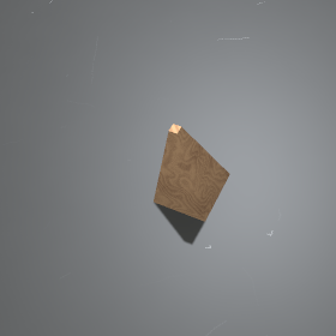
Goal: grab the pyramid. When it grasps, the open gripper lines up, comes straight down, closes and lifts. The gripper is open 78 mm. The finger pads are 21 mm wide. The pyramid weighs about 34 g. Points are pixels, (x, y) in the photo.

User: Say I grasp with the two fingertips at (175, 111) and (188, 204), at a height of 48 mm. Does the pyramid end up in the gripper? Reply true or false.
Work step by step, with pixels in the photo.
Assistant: Way in: clear.
The fingers overlap it by 29 mm from their tips.
Width at the pads: 27 mm
Once gripped, the pads press on it about 20° from head-on.
Weight: about 34 g
Center of mass: (188, 173), 0 mm horizontally from the middle of where it's gripped
The pads can hold that.
Answer: true
